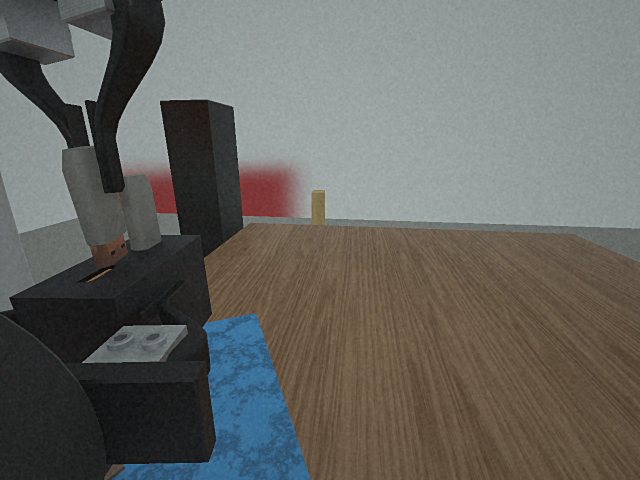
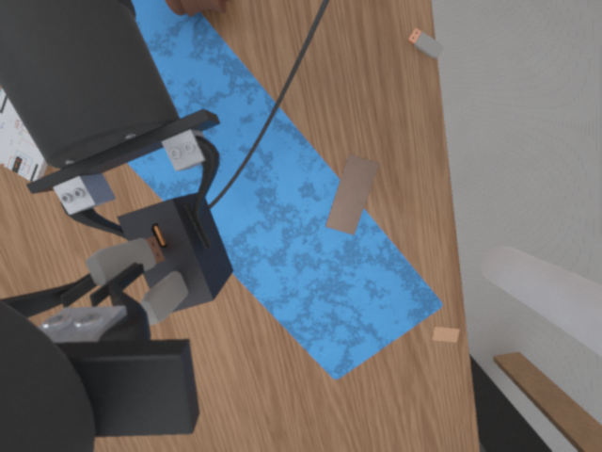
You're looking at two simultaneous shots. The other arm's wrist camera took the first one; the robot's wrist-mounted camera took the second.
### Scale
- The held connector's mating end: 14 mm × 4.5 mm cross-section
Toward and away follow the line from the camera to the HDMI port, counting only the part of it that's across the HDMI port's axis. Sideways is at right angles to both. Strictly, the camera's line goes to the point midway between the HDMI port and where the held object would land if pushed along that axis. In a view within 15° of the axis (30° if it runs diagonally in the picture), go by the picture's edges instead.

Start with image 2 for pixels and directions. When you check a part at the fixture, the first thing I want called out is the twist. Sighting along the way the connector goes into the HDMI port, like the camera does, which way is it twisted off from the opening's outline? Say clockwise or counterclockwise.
counterclockwise
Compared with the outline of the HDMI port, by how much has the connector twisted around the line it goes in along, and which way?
Anticlockwise, 3°.
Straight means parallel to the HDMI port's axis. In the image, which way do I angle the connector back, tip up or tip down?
Tip up
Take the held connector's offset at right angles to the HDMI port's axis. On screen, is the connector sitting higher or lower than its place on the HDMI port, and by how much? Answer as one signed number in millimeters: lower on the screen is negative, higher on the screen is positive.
-5.8 mm
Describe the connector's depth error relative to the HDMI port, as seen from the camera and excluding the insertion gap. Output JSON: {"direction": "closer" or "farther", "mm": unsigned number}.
{"direction": "farther", "mm": 3.3}
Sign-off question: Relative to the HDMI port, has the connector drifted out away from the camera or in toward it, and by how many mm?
Out away from the camera, 3.3 mm
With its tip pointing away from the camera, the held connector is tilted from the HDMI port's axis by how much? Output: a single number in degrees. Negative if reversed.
-1
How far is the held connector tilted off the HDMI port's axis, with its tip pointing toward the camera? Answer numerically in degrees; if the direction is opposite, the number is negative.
1
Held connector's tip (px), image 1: (115, 259)
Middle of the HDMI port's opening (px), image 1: (98, 273)
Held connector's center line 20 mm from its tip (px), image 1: (100, 209)
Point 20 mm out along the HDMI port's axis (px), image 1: (84, 220)
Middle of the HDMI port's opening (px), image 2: (158, 236)
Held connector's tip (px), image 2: (156, 249)
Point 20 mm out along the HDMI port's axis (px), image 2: (137, 246)
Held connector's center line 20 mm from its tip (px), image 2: (131, 258)
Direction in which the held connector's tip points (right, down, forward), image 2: [0.09, -0.12, 0.99]
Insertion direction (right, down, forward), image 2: [0.03, -0.20, 0.98]
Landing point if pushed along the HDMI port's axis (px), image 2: (159, 247)
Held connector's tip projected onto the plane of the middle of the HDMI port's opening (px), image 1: (116, 266)
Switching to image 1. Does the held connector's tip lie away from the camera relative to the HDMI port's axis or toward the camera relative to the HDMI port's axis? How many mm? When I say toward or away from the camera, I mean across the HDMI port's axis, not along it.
3.3 mm away
